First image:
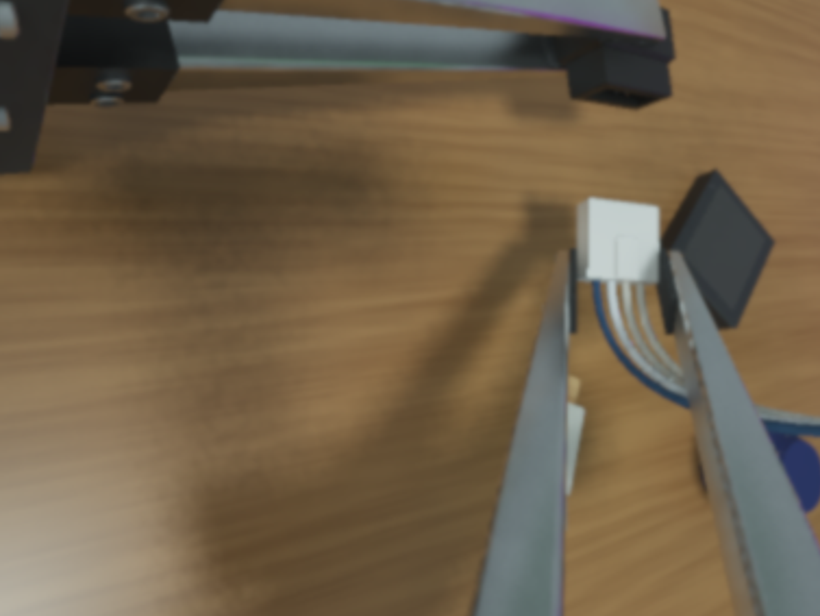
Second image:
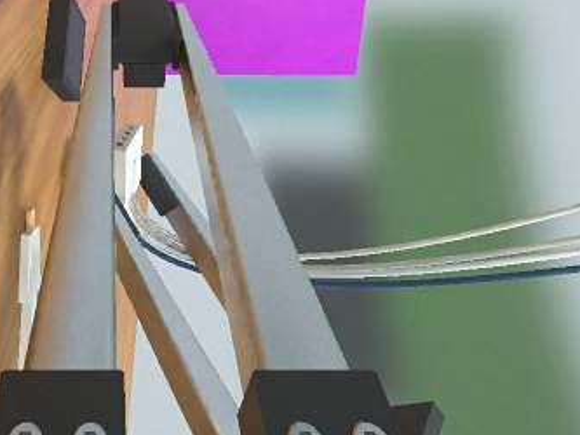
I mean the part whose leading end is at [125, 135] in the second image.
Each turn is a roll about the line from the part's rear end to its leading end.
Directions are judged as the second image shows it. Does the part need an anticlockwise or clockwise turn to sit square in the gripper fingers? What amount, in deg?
Clockwise, 25 deg
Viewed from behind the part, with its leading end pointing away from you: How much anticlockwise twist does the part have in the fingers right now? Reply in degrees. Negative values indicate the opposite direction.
-25
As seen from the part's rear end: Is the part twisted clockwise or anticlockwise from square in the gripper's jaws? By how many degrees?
Clockwise, 25 deg
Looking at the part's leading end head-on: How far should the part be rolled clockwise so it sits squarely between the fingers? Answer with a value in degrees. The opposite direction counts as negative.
25
